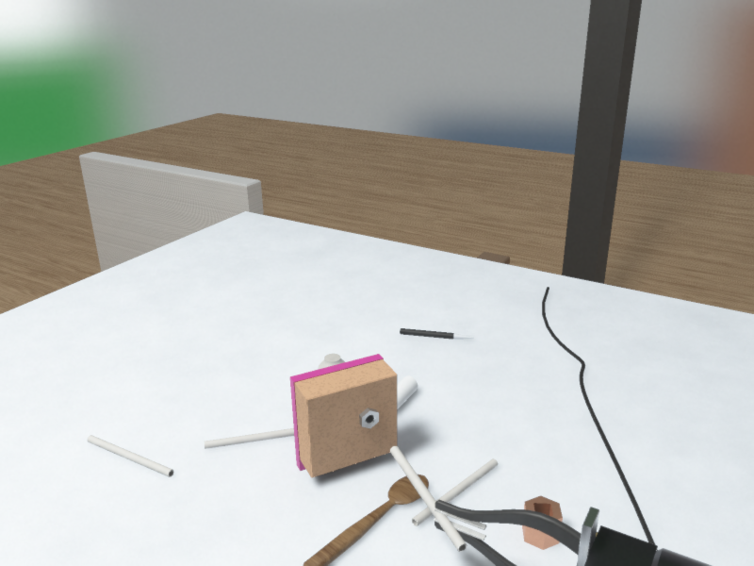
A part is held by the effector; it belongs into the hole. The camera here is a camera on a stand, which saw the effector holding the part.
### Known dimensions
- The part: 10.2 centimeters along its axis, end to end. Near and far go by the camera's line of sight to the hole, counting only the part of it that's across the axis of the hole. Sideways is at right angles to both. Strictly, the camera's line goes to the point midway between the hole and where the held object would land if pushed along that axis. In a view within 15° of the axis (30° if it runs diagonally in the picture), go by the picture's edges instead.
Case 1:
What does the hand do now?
Tilt the part's tail end 3 degrees to the right and 3 degrees toward the viewer, pivoting on its tip. Move the part 1.4 mm away from the viewer. Then guide it straight in.
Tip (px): (394, 449)
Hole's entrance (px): (370, 419)
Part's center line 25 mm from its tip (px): (408, 470)
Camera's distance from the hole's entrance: 58.7 cm
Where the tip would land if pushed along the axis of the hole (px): (369, 419)
